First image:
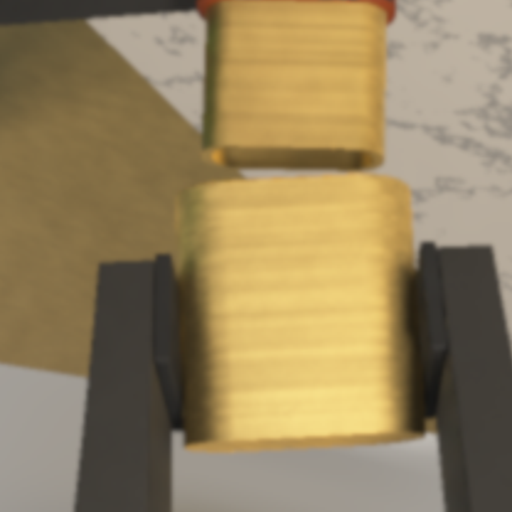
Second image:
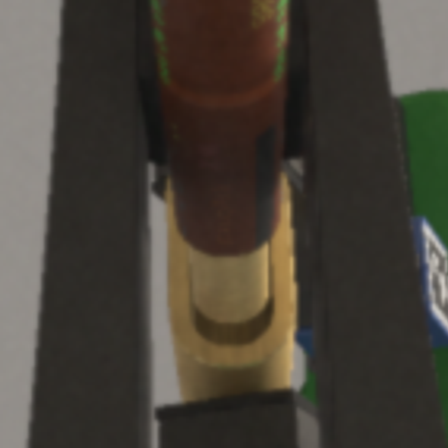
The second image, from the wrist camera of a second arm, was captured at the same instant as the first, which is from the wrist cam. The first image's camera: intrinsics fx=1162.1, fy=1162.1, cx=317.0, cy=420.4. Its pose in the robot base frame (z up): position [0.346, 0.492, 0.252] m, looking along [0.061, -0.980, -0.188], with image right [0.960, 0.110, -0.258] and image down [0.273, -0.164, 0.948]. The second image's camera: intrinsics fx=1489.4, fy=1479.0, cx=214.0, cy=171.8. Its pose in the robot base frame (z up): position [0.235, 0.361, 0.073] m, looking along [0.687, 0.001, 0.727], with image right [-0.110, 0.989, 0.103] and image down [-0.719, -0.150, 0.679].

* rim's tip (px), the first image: (292, 159)
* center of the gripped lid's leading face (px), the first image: (292, 195)
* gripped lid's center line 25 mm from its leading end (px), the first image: (303, 405)
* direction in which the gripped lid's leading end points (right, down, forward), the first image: [-0.05, -0.99, 0.12]
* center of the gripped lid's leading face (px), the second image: (229, 250)
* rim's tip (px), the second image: (228, 232)
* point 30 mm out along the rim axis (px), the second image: (232, 338)
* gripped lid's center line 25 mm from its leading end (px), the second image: (232, 323)
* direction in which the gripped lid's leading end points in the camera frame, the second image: [-0.02, -0.42, -0.91]
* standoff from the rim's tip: 4.5 mm
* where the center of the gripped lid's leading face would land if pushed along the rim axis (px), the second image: (228, 232)
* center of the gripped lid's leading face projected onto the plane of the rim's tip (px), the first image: (293, 159)

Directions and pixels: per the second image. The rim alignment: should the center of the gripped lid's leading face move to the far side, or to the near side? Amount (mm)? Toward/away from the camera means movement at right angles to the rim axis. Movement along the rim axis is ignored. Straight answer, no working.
near side, 0.1 mm

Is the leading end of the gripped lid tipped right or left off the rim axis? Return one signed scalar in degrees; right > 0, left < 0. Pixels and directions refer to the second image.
0.0

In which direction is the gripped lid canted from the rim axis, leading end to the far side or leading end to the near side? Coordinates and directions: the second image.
near side

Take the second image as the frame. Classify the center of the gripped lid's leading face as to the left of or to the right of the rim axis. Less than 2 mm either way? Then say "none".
none

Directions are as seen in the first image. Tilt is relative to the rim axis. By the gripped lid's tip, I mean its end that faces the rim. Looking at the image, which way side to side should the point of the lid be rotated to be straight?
Right

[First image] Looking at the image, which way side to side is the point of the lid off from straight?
Left
